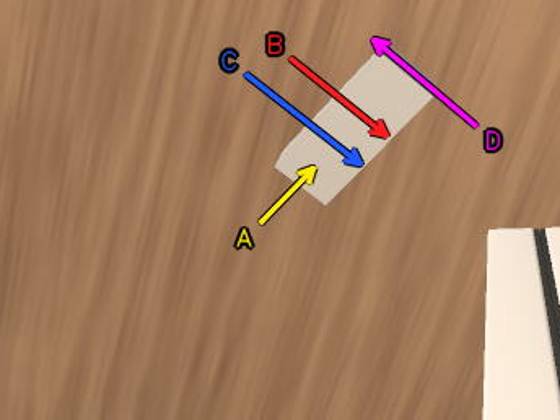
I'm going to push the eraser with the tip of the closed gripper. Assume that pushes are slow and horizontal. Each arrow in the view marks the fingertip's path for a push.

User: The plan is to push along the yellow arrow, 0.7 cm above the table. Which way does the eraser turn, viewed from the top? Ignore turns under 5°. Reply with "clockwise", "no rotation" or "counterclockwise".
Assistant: no rotation
